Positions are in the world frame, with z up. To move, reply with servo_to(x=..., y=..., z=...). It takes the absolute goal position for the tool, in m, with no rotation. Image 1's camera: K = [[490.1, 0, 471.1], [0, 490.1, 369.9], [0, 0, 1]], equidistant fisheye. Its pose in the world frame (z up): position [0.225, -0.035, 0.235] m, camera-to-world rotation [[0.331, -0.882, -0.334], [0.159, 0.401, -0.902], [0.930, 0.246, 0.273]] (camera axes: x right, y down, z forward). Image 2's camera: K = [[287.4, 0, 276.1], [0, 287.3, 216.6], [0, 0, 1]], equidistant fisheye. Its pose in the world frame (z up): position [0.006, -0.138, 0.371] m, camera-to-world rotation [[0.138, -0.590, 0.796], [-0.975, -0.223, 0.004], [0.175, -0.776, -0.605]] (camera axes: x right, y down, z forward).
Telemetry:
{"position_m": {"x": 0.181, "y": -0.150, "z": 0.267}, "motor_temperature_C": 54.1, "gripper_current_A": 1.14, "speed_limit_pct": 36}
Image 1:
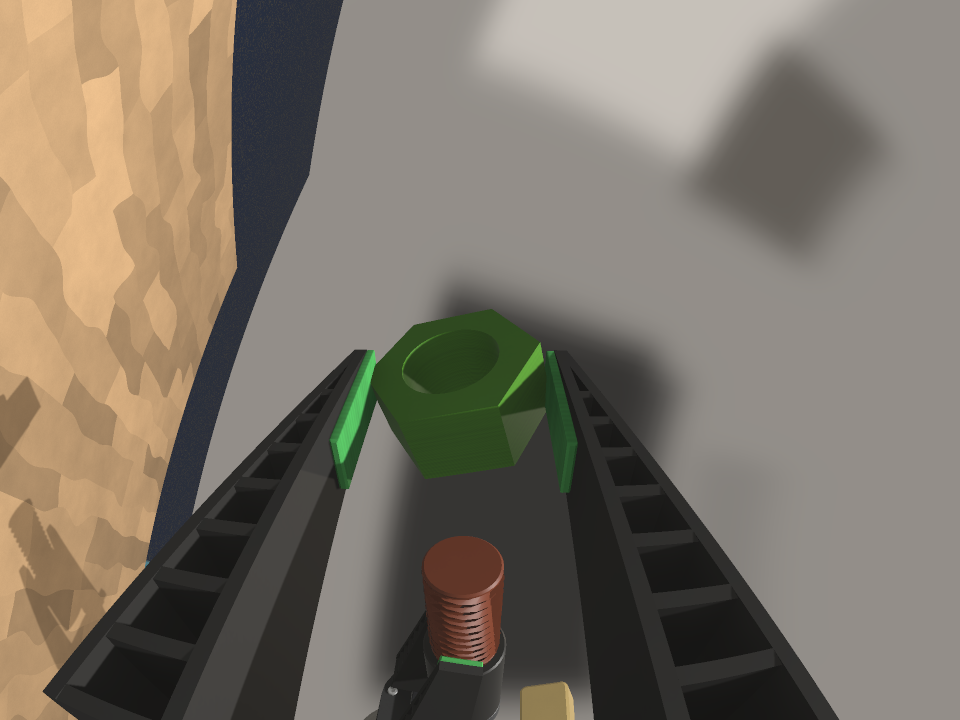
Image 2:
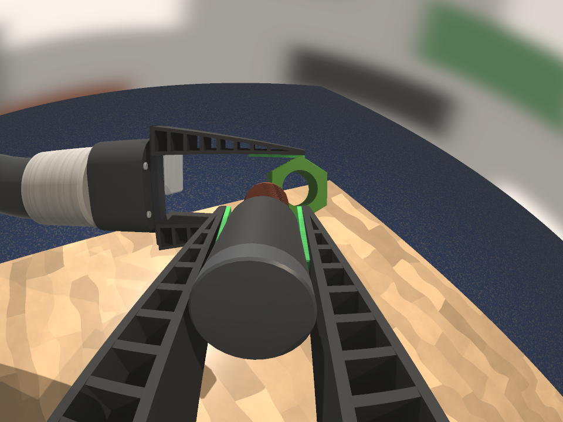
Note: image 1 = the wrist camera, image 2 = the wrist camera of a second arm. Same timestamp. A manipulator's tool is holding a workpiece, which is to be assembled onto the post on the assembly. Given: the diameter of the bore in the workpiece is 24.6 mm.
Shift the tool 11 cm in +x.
servo_to(x=0.291, y=-0.150, z=0.267)
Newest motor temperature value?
54.1 C
